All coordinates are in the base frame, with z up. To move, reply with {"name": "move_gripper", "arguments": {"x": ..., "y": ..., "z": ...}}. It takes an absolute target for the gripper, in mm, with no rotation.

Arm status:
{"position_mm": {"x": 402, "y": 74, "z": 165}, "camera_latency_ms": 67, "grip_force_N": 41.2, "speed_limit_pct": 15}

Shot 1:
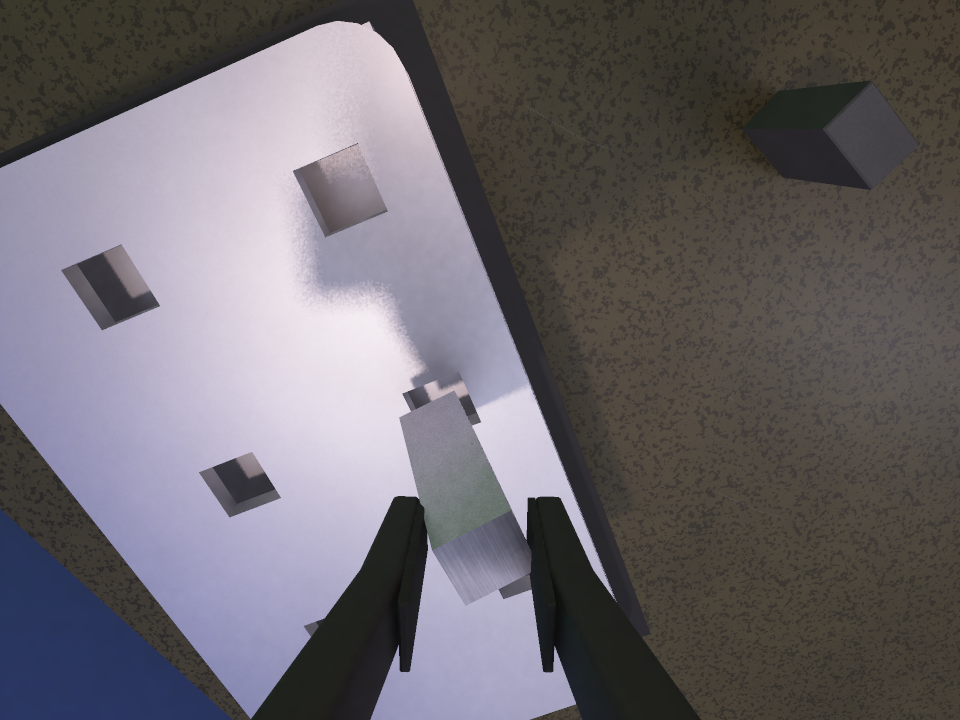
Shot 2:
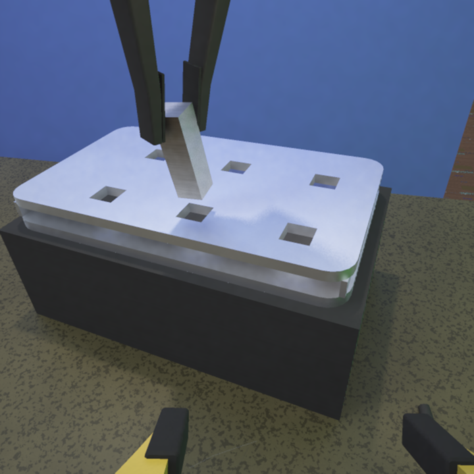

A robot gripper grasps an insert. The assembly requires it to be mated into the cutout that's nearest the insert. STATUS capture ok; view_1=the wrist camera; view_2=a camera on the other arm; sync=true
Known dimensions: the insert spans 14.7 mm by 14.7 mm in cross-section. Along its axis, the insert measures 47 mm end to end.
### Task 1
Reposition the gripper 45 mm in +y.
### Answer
{"name": "move_gripper", "arguments": {"x": 402, "y": 119, "z": 165}}
